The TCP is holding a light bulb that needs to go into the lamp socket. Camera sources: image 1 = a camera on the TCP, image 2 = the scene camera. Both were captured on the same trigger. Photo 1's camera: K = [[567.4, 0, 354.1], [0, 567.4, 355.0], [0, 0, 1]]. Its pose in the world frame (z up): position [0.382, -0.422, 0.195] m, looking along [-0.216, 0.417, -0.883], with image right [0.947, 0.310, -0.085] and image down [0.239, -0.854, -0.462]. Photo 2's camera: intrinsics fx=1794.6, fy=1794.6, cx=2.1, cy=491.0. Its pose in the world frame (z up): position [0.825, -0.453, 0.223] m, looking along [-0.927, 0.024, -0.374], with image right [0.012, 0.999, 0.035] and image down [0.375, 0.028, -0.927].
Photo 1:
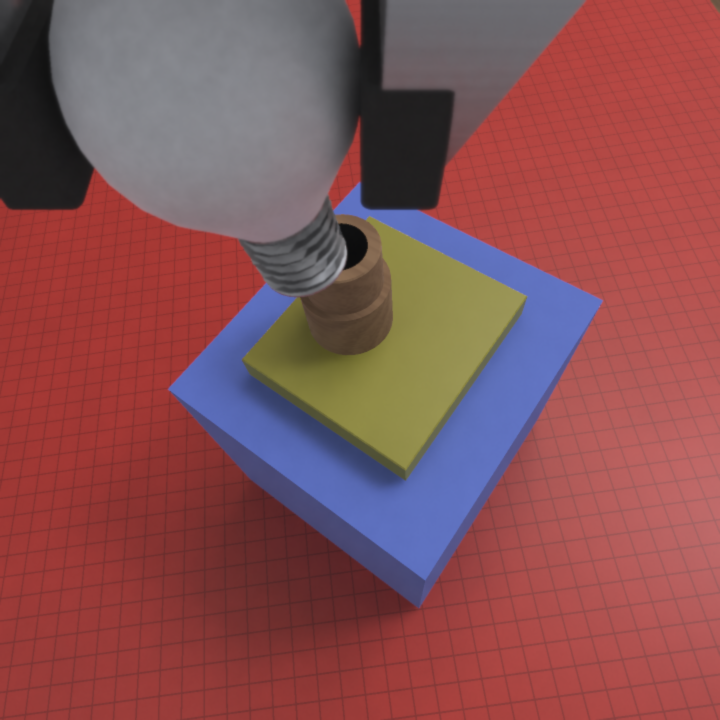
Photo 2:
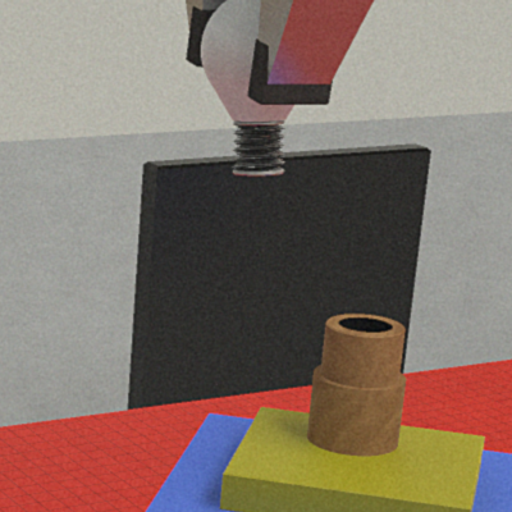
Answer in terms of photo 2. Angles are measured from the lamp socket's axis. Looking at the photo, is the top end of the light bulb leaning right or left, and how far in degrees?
Left, 4°

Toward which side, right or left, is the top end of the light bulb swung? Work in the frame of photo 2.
left

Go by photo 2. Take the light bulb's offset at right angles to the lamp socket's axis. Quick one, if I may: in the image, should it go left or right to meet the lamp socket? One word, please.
right

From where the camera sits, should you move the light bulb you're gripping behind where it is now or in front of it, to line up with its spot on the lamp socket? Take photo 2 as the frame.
Behind

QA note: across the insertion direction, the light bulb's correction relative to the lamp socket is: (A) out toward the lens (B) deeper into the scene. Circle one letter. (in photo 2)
B

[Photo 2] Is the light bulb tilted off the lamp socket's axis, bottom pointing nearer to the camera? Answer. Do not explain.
Yes
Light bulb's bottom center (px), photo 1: (304, 261)
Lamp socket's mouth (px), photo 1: (338, 246)
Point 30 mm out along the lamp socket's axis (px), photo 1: (322, 154)
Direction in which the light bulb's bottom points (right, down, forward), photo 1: [0.21, 0.44, 0.87]
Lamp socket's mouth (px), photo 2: (365, 324)
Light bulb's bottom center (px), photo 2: (258, 173)
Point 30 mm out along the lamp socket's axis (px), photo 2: (377, 219)
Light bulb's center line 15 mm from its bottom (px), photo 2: (259, 115)
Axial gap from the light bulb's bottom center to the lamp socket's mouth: 44.2 mm
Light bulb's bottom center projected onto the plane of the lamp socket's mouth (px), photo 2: (244, 333)
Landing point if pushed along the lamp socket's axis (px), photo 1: (337, 382)
